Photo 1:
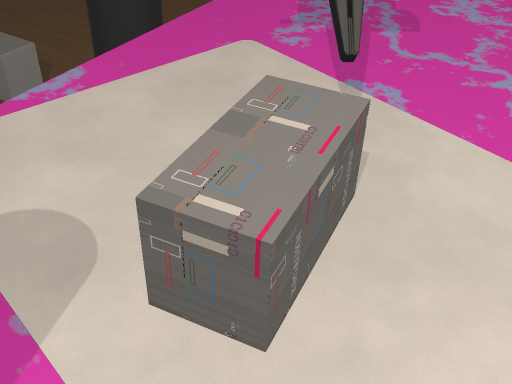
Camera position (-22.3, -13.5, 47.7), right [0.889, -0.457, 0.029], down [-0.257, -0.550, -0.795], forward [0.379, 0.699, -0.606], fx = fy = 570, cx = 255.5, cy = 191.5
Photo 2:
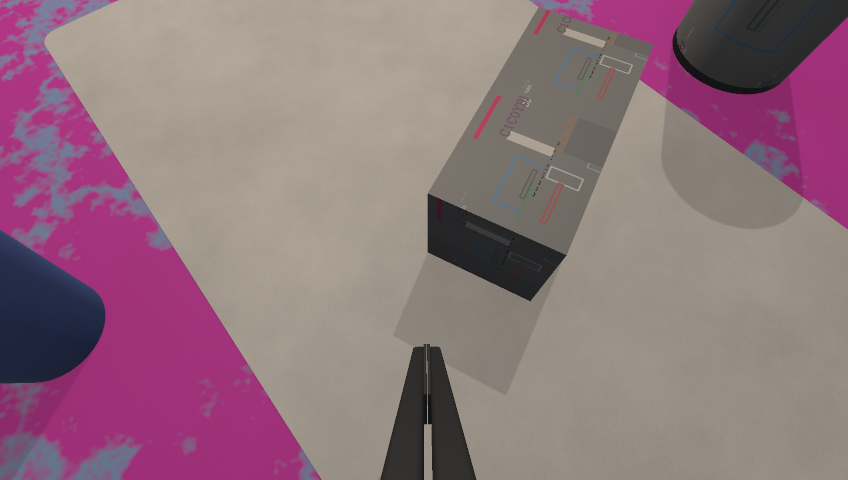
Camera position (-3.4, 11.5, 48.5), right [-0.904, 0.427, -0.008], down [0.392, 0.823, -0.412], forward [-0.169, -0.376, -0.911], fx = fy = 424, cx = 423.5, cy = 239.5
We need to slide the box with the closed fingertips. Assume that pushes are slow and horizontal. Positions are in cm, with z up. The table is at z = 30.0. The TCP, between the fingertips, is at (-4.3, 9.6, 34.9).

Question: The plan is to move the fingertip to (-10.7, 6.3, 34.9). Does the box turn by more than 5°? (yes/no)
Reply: yes

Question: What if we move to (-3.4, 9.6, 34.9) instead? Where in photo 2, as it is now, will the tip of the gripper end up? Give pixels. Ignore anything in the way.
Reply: (400, 370)

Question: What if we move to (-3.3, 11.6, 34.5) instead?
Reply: (426, 437)

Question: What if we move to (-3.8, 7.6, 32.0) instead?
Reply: (393, 328)

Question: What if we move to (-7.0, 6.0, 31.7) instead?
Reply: (447, 265)
